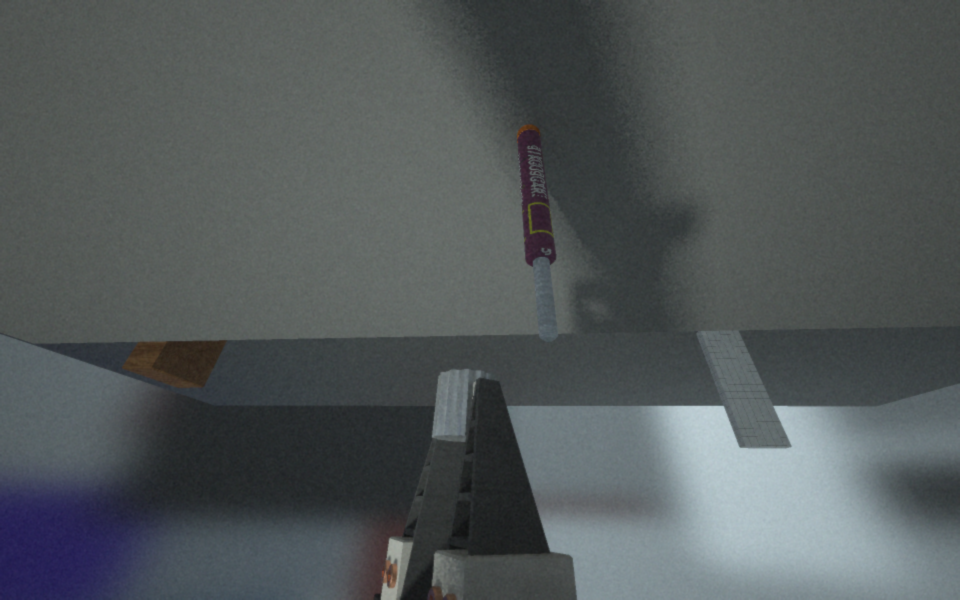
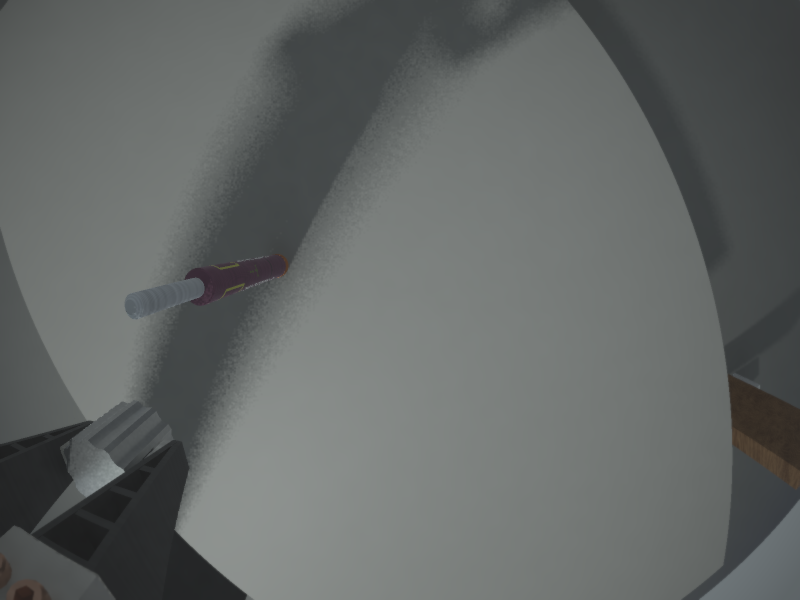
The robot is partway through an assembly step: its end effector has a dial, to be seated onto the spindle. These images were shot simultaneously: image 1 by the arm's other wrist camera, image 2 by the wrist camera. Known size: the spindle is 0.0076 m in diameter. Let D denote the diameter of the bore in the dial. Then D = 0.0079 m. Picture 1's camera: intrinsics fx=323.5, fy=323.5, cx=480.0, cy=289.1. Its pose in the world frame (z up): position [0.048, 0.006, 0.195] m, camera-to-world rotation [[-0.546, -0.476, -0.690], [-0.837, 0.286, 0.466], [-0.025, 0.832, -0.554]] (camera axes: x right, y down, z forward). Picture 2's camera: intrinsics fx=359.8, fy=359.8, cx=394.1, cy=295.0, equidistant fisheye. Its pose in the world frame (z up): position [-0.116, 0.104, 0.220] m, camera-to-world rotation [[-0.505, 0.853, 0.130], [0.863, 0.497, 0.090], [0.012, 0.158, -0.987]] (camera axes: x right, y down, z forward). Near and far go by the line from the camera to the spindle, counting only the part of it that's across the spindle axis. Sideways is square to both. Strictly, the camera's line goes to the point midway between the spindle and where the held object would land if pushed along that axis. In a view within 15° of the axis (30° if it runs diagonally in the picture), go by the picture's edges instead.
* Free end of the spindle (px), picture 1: [548, 339]
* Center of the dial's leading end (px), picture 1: [467, 377]
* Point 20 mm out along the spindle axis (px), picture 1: [554, 389]
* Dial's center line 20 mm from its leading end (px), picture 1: [464, 437]
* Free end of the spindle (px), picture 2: [130, 307]
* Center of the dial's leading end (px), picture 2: [143, 438]
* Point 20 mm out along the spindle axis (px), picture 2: [81, 323]
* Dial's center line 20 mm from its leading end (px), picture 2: [99, 481]
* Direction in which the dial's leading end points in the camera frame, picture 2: [-0.07, -0.15, 0.99]
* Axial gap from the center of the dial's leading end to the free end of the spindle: 1.7 cm
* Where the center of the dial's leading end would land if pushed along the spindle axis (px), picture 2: [176, 409]
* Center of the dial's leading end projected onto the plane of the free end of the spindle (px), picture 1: [469, 334]
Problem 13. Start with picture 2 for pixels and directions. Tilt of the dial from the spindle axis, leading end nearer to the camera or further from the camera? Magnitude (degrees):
Further, 3°
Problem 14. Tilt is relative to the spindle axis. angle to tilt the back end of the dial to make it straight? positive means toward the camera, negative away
-3°
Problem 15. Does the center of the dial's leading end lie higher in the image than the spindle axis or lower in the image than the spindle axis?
Lower
